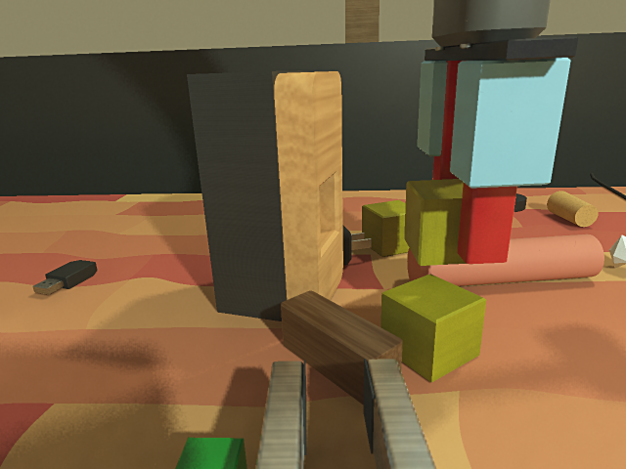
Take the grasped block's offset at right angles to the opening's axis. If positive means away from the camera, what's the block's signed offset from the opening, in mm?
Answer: -7.7 mm
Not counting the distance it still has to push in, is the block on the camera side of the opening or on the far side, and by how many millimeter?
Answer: On the camera side, 7.7 mm.
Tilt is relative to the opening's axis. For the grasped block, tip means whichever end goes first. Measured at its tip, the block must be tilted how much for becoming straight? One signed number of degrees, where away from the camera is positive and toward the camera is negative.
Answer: +17.5°
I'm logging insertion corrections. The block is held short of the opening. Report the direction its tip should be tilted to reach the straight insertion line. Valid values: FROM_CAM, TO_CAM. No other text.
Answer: FROM_CAM
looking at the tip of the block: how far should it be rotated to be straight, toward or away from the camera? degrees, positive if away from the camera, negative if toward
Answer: +17.5°
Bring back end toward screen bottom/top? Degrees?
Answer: Toward screen bottom, 6.3°
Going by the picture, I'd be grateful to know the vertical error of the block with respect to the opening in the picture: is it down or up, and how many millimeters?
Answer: Down, 2.5 mm
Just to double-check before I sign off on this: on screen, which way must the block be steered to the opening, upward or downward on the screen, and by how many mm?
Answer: Upward, 2.5 mm
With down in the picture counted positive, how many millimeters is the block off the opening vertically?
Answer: 2.5 mm
